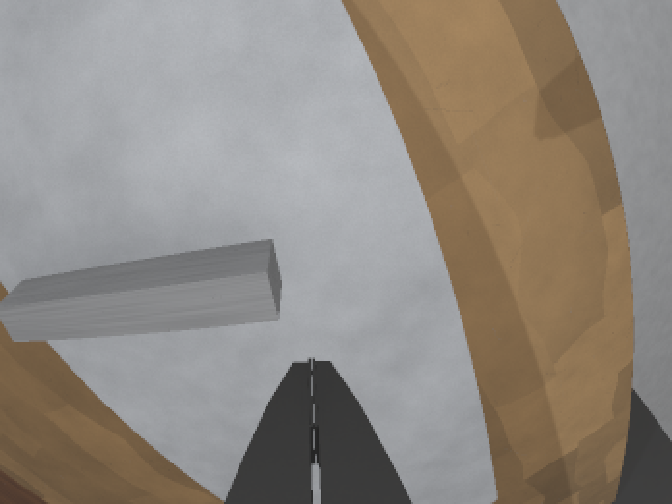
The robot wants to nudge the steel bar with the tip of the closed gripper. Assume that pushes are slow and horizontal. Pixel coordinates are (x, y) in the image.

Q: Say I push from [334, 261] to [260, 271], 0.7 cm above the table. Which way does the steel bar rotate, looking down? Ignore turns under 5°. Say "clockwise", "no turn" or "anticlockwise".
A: no turn
